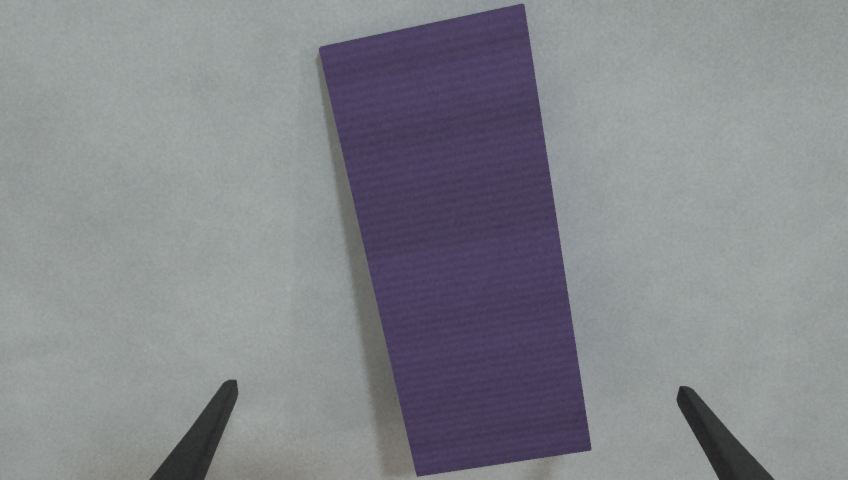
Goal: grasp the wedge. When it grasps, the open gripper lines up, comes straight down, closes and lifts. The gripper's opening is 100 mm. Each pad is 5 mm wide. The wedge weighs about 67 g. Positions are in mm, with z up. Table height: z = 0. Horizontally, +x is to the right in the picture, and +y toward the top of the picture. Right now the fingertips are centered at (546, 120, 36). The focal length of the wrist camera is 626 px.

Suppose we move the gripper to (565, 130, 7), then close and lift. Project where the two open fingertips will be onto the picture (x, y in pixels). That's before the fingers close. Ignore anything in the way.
(336, 284) and (716, 290)

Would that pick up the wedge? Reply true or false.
true

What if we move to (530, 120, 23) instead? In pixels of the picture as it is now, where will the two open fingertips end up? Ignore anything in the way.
(185, 351) and (591, 357)

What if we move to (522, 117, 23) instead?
(156, 361) and (559, 367)

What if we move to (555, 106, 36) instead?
(283, 434) and (705, 440)
